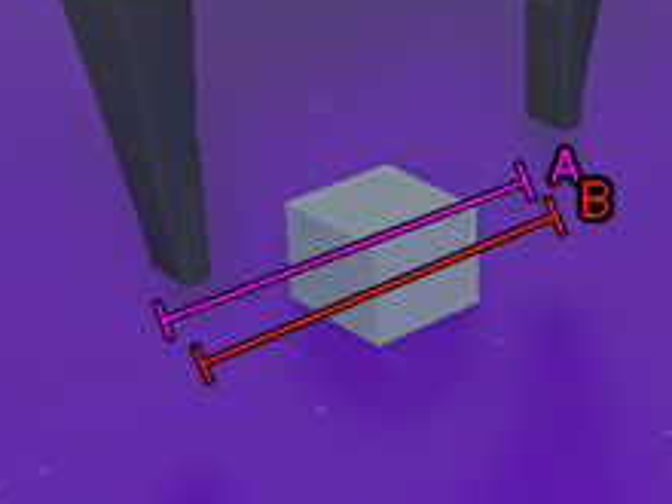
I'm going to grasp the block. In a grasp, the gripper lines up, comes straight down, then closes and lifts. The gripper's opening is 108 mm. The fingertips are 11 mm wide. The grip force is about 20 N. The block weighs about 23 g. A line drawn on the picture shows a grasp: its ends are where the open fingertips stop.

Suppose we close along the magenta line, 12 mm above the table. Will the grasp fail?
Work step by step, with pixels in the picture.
Open fingertips: (163, 320) and (525, 181)
Way in: clear.
The fingers overlap it by 14 mm from their tips.
Width at the pads: 30 mm
Once gripped, the pads press on it head-on.
Weight: about 23 g
Center of mass: (382, 252), 8 mm horizontally from the middle of where it's gripped
The pads can hold that.
Answer: No
